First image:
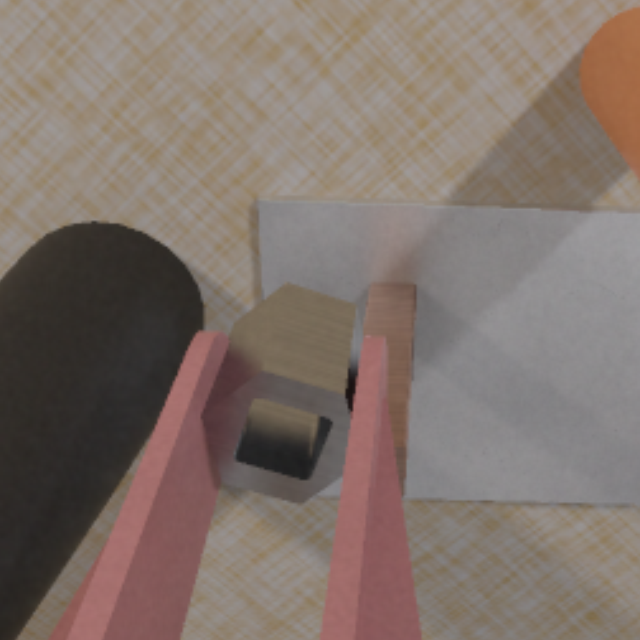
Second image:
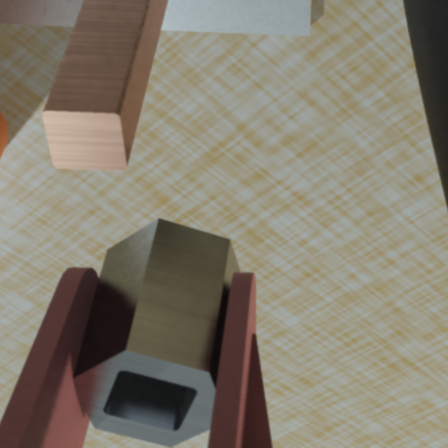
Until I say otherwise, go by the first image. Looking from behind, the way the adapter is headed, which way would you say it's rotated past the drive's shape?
Clockwise.
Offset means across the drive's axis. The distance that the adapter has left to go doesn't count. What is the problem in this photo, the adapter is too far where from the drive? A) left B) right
A
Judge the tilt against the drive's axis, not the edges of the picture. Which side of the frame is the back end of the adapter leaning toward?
Right
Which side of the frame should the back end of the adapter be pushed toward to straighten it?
Left
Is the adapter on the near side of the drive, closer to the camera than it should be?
Yes
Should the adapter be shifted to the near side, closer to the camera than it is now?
No
